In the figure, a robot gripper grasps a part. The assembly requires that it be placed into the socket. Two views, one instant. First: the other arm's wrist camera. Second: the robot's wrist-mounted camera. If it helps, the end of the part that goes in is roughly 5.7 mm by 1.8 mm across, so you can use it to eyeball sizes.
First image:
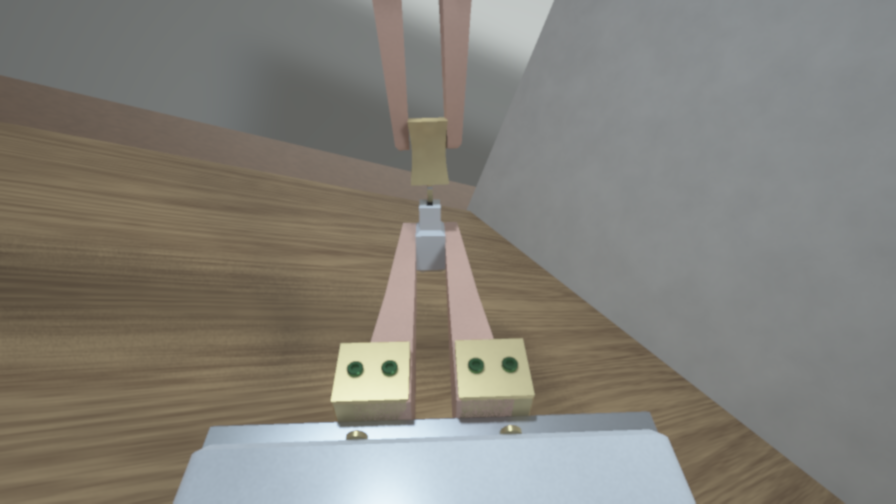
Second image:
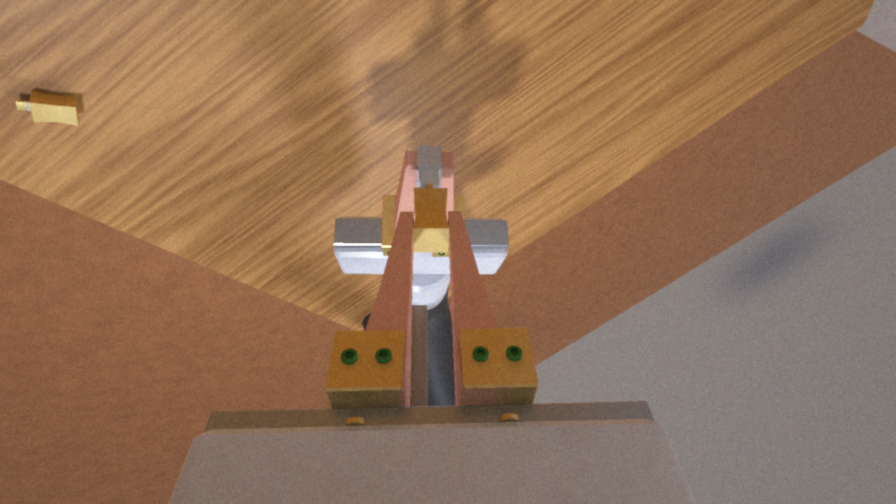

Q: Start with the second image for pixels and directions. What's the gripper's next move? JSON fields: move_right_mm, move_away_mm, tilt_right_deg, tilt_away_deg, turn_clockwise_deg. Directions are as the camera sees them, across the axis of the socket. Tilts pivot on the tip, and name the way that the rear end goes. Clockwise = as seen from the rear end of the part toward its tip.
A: {"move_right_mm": -0.4, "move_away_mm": 3.8, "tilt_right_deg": 1, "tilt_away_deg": 1, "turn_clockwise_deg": 2}

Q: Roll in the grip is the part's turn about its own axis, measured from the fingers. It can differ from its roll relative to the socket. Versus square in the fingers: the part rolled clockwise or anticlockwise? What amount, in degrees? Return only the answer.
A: Clockwise, 1.3°

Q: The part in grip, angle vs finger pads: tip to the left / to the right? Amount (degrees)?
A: 0.0°

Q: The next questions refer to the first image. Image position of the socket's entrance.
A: (429, 203)

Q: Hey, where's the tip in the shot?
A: (430, 200)

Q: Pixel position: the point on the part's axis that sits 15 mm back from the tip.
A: (428, 158)

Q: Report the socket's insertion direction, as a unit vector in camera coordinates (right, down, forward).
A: [0.00, 0.93, 0.37]

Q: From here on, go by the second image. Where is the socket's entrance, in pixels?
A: (429, 194)

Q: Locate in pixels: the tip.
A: (430, 188)

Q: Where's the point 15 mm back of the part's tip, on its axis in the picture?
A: (430, 215)

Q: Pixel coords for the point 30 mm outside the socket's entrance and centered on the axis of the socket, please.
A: (431, 252)

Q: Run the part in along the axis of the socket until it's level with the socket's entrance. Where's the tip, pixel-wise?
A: (430, 187)

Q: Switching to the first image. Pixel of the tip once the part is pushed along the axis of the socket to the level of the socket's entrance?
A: (430, 200)

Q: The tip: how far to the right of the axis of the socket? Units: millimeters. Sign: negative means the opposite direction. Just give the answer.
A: 0.2

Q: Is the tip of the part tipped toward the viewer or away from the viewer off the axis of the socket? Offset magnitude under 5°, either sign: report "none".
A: none
